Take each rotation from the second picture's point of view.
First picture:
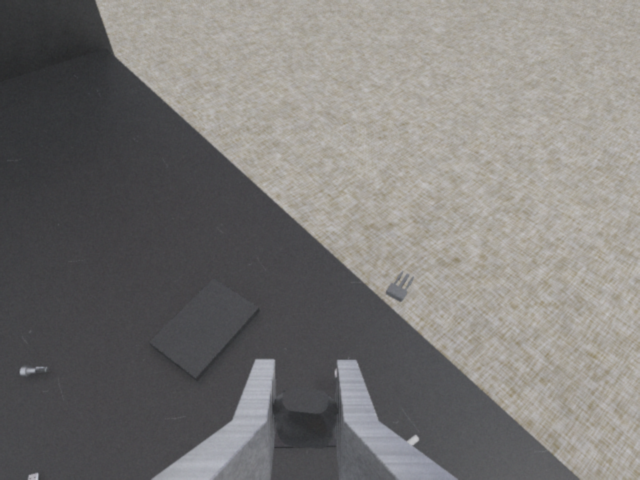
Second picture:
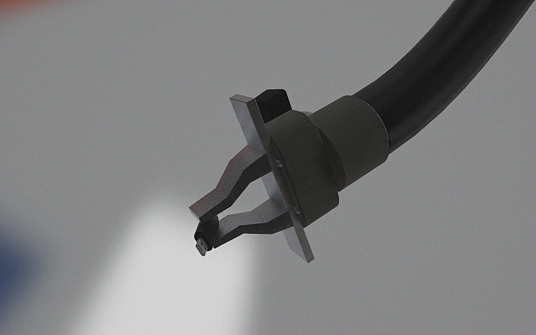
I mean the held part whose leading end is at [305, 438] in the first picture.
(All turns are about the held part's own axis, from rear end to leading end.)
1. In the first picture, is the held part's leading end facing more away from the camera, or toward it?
away
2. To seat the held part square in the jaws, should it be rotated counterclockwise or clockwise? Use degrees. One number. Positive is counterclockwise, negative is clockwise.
-6
